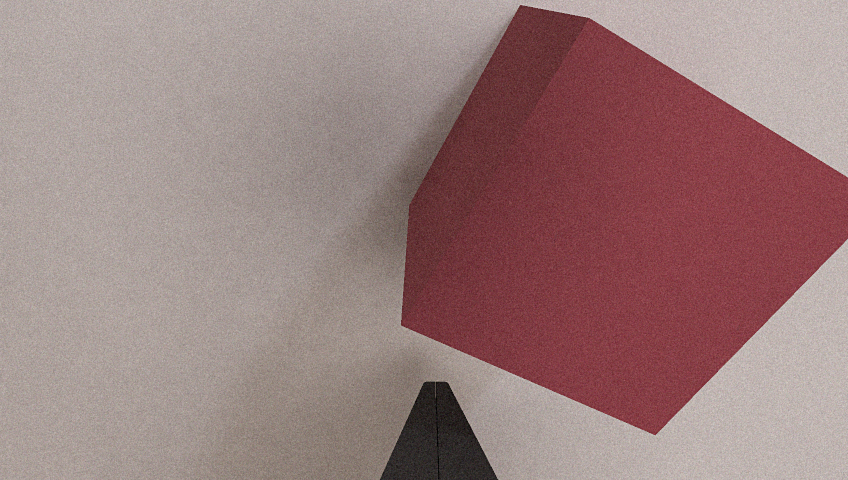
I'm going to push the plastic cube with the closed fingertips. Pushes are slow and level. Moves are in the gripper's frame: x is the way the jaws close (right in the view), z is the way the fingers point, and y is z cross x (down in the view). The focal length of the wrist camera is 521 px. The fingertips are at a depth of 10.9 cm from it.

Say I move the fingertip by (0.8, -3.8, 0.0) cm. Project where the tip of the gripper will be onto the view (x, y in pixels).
(480, 230)

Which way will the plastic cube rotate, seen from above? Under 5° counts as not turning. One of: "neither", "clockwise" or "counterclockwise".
clockwise
